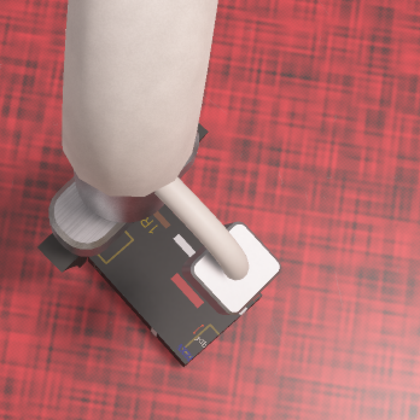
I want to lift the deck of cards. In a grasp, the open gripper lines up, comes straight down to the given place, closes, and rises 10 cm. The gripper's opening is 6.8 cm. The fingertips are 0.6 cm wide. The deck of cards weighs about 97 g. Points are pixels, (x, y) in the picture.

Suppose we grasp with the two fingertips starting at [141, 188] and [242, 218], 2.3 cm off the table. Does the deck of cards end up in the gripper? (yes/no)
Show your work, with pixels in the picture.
Way in: clear.
Between the pads: nothing. They close 0.4 cm short of it.
Answer: no
